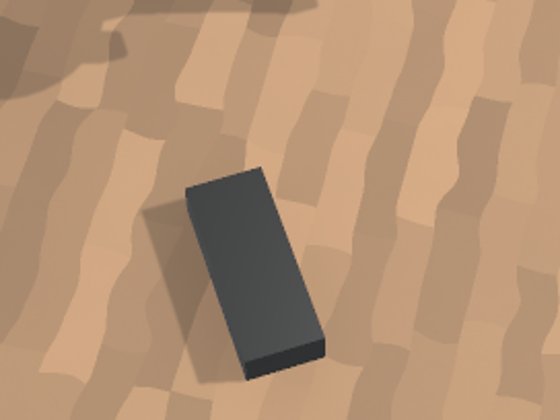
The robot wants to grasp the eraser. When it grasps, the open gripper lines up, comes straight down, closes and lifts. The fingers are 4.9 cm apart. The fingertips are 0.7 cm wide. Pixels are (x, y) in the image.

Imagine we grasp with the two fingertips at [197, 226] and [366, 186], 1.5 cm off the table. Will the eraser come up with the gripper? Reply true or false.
false
